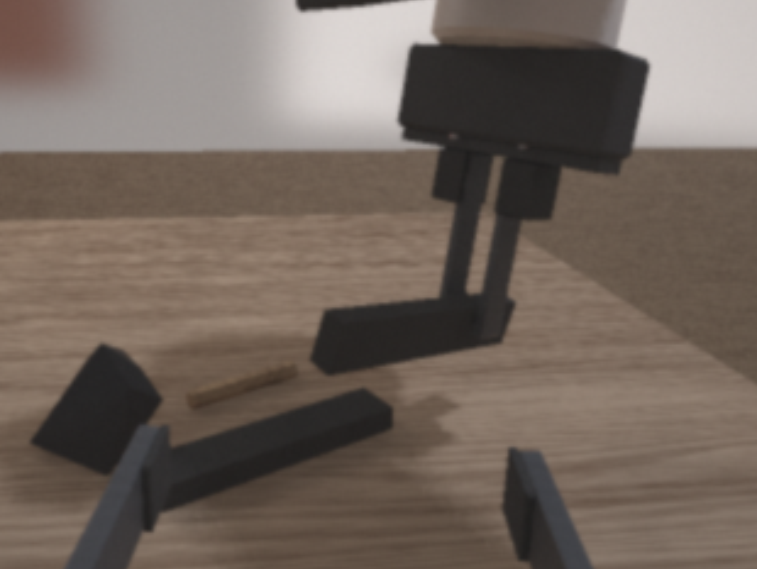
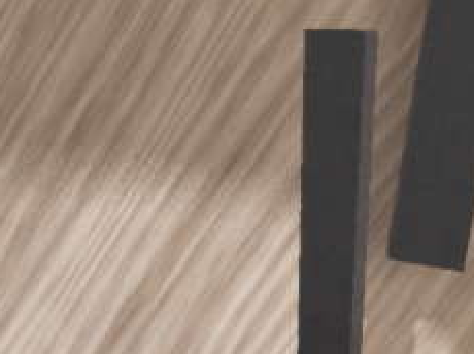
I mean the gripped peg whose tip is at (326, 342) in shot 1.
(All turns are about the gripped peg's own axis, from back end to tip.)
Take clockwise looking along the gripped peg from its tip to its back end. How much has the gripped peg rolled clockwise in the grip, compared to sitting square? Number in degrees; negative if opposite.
9

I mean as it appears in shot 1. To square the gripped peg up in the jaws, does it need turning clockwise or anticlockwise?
anticlockwise
